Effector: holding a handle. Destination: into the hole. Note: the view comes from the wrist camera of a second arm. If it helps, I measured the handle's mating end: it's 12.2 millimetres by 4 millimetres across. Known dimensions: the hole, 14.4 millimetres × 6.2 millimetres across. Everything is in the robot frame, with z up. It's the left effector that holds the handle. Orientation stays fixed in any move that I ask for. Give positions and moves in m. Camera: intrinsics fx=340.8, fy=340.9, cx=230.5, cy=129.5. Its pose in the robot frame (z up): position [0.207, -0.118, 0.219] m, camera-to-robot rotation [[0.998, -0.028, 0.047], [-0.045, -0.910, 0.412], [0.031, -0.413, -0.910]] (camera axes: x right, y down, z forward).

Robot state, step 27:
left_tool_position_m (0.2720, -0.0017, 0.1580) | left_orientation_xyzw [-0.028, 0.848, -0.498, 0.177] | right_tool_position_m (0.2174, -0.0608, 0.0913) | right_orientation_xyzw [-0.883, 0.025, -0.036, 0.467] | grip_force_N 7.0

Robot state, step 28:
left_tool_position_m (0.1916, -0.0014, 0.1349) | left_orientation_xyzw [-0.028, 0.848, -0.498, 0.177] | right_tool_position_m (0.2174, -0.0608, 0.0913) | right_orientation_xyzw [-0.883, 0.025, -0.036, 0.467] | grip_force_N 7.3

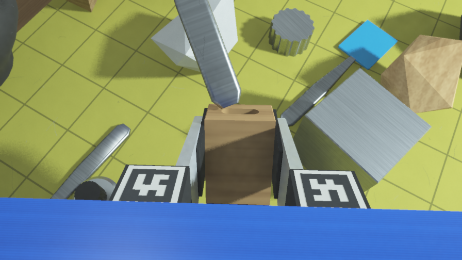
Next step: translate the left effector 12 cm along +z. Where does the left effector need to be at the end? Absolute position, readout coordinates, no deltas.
(0.1916, -0.0014, 0.2549)
